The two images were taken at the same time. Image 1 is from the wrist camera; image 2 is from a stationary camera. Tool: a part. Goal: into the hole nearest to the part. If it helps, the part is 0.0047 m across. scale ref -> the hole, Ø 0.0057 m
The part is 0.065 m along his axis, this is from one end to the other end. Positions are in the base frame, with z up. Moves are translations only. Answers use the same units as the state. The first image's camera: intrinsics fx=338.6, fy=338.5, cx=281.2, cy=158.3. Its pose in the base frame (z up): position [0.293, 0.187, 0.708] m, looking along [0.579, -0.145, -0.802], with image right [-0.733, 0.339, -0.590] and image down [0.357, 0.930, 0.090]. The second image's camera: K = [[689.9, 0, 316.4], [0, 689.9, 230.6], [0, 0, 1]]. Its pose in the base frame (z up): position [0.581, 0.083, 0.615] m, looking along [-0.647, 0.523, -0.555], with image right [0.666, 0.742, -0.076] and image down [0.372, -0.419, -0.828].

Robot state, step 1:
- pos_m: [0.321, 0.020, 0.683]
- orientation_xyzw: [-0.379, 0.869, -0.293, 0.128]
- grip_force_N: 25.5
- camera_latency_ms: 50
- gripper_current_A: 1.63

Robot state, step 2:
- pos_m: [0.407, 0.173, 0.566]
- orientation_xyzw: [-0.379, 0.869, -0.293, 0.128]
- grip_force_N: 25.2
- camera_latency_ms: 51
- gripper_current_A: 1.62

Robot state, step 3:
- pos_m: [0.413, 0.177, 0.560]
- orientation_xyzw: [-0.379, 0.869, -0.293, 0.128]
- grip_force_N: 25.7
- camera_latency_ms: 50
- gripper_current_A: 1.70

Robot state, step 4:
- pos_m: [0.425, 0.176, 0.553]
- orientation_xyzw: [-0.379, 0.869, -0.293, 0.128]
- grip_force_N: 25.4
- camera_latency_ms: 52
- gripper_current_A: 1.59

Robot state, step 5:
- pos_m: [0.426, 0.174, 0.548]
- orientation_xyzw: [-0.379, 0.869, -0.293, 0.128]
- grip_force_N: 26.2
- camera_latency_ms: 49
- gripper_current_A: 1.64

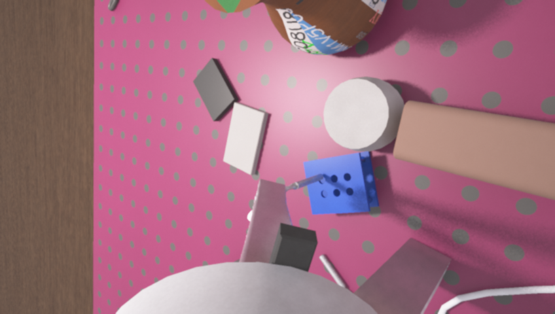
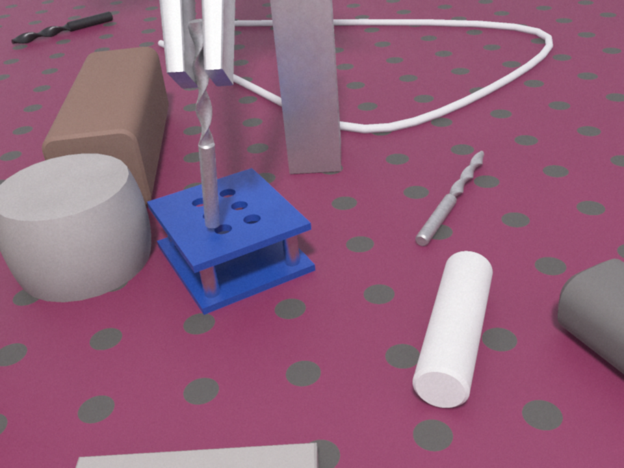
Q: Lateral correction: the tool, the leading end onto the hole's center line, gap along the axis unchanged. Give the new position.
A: [0.428, 0.176, 0.548]
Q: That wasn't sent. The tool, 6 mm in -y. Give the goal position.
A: [0.426, 0.168, 0.548]
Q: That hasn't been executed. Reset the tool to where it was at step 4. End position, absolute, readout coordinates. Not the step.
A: [0.425, 0.176, 0.553]
